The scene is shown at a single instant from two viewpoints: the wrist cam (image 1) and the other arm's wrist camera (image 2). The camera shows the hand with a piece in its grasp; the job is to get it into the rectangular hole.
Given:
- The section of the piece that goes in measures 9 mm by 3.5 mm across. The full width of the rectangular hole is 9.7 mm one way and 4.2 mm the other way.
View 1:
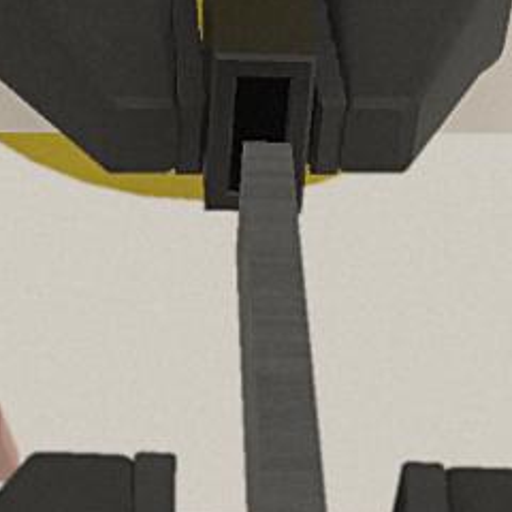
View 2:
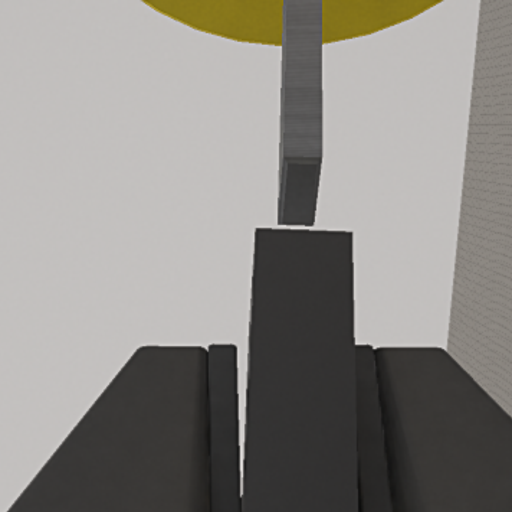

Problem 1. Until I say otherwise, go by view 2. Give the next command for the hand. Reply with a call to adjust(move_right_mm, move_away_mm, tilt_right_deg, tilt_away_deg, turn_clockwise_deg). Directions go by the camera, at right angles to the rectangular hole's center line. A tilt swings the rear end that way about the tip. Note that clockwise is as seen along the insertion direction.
adjust(0.0, 0.0, 0, 0, 0)
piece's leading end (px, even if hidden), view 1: x=262, y=195
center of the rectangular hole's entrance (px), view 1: x=258, y=137
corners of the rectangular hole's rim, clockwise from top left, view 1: x=236, y=78, x=290, y=80, x=280, y=194, x=228, y=192
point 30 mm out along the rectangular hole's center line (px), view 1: x=272, y=343
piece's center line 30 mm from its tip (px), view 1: x=278, y=427
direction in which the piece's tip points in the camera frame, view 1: [0.05, -0.62, 0.78]
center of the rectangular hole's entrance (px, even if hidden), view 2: x=297, y=278
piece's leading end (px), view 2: x=299, y=195
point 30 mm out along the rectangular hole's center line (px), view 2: x=301, y=44
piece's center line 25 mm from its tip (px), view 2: x=301, y=13
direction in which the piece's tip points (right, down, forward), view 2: [-0.08, 0.83, -0.55]
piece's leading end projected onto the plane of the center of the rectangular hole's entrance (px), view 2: x=297, y=278
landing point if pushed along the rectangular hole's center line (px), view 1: x=258, y=137
